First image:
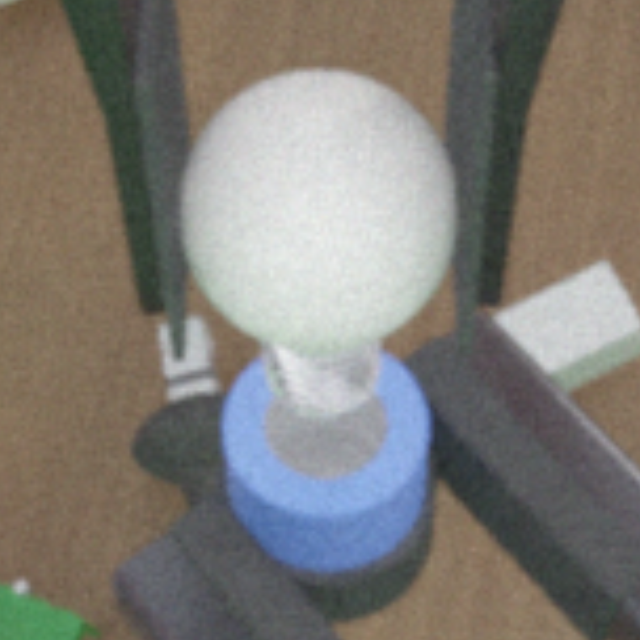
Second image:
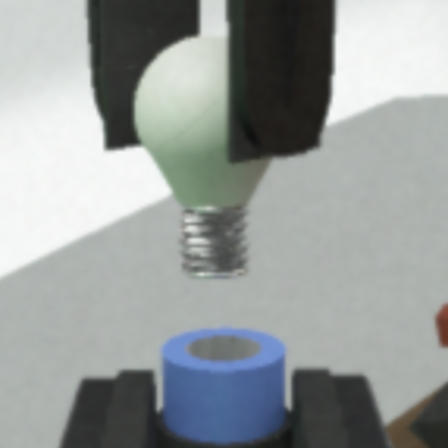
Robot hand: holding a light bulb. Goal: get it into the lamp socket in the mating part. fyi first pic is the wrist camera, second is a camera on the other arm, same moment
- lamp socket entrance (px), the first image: [325, 424]
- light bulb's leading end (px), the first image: [322, 368]
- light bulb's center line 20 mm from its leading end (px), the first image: [320, 254]
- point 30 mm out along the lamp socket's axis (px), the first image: [322, 264]
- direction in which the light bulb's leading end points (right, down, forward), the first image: [0.00, 0.57, 0.82]
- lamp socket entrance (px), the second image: [223, 348]
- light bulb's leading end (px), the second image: [214, 270]
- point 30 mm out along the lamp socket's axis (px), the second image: [221, 176]
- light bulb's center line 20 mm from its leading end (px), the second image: [212, 152]
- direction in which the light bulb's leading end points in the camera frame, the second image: [0.02, 0.90, 0.44]
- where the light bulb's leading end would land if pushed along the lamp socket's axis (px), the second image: [215, 350]
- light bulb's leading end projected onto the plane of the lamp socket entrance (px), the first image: [323, 439]
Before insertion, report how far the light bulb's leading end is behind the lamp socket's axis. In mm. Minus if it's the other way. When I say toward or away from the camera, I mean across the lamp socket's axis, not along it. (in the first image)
-1.8
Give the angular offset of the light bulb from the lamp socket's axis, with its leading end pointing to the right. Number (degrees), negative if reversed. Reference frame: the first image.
0
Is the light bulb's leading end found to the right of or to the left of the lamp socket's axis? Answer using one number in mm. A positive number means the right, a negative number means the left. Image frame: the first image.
-0.2
